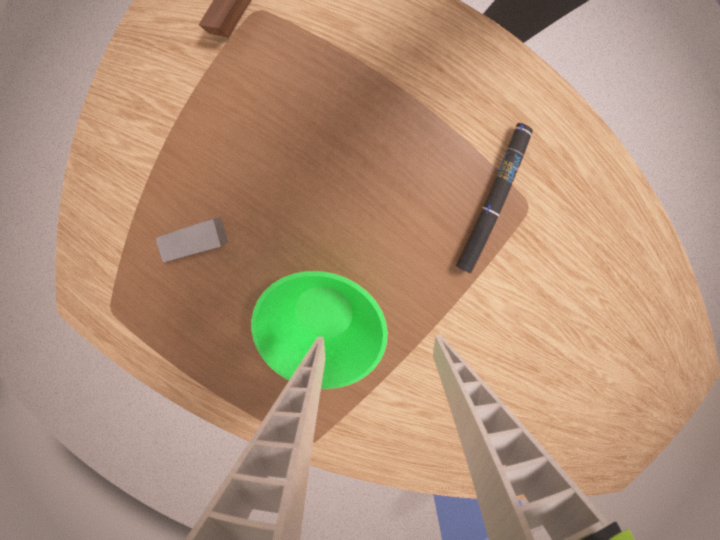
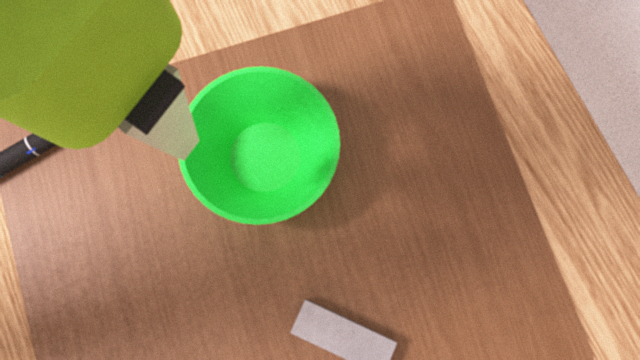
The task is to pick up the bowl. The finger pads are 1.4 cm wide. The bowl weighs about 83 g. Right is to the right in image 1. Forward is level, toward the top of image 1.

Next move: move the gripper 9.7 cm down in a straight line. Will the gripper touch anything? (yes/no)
yes
